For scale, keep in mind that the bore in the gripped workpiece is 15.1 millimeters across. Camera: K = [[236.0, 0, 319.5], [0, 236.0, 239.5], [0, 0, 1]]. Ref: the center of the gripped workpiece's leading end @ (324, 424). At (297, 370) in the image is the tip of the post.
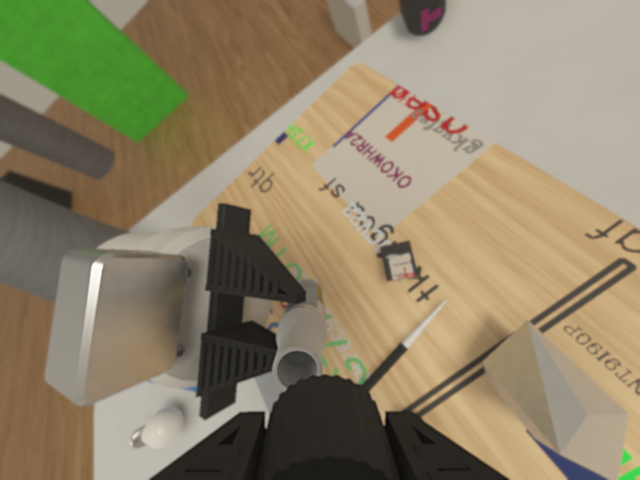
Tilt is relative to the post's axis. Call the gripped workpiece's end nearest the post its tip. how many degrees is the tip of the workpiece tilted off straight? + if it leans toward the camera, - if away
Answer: +7°
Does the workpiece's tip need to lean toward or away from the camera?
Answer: It needs to lean away from the camera.
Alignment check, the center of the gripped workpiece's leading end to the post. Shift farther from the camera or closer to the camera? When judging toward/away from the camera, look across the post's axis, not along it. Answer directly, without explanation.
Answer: farther
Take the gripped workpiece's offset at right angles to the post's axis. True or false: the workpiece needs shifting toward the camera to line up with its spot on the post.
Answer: False
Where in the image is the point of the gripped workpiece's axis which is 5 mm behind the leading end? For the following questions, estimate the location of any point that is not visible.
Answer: (325, 452)
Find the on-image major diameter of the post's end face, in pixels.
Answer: 50 px
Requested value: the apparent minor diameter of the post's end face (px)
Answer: 48 px
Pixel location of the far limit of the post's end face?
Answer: (296, 394)
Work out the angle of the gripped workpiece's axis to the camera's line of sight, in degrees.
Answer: 47°
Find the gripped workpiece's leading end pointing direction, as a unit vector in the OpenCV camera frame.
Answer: [-0.02, -0.16, 0.99]
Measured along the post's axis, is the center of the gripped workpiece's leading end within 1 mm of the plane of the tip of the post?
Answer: no
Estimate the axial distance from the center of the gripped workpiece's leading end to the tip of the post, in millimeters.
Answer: 20.8 mm
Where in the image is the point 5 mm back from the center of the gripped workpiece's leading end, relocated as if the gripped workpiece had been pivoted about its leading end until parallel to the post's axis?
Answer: (325, 449)
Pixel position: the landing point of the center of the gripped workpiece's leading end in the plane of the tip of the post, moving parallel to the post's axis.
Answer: (321, 361)
